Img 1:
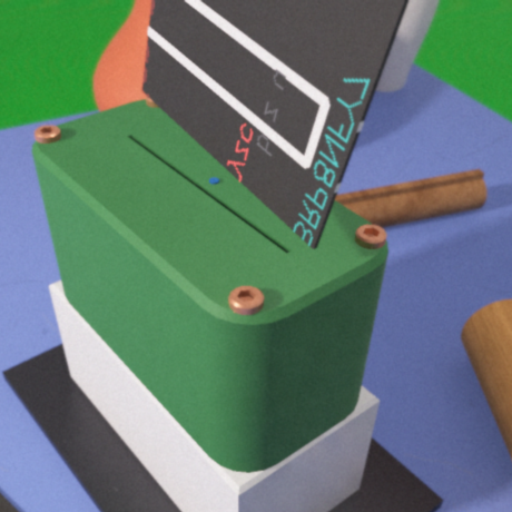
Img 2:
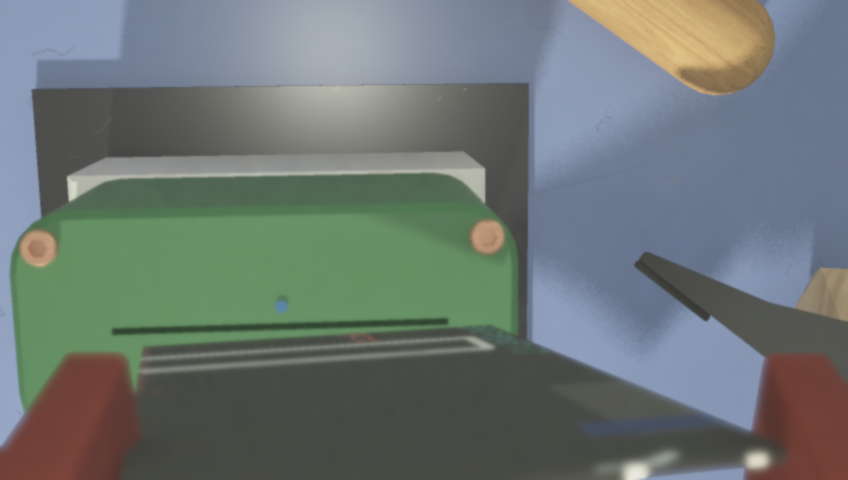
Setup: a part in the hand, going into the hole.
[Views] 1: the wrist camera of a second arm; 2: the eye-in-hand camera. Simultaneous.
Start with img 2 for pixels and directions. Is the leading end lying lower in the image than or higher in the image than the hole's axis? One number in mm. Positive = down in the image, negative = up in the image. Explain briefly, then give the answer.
Leading end at (323, 337), hole at (282, 326)
Gap along the axis ≈ 8.4 mm
Pushed straight in, it lands at (323, 324)
Its miss has a component of 1.6 px up in the image
Scale that way ≈ 5.96 px/mm
Offset = 1.6 / 5.96 = 0.3 mm
=> -0.3

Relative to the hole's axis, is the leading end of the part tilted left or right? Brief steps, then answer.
Leading end at (323, 337)
50 mm back along its center line: (388, 398)
If it were straight, that would be at (319, 462)
The difference has a component of 69.9 px right
At about 9.22 px/mm, that's 69.9 / 9.22 = 7.6 mm
Its rear end leans asin(7.6 / 50) = 9° that way, so its leading end points left
=> Left

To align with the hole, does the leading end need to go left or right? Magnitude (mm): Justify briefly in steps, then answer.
Leading end at (323, 337), hole at (282, 326)
Gap along the axis ≈ 8.4 mm
Pushed straight in, it lands at (323, 324)
Its miss has a component of 41.5 px right
Scale that way ≈ 6.19 px/mm
Offset = 41.5 / 6.19 = 6.7 mm
=> Left, 6.7 mm

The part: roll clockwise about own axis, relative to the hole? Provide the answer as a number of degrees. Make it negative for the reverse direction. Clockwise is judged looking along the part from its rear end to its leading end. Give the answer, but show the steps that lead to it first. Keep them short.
Across its leading end, its midline runs from (152, 348) to (481, 327)
Matched to the hole, that would run from (152, 348) to (481, 327)
So it's rolled about 0°
=> 0

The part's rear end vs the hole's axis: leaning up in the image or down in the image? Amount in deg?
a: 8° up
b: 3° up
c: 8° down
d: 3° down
a

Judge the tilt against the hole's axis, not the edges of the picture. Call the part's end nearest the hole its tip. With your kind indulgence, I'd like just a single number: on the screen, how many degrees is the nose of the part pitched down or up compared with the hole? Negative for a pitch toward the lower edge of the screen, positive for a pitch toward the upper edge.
-8°
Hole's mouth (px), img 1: (200, 187)
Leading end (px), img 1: (220, 163)
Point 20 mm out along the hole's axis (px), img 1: (196, 90)
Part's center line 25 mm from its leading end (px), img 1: (249, 29)
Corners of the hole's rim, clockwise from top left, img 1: (129, 138), (134, 136), (287, 247), (282, 250)
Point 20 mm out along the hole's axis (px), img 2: (275, 362)
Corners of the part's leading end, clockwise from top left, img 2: (152, 345), (481, 325), (481, 330), (152, 351)
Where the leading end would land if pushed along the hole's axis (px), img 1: (221, 201)
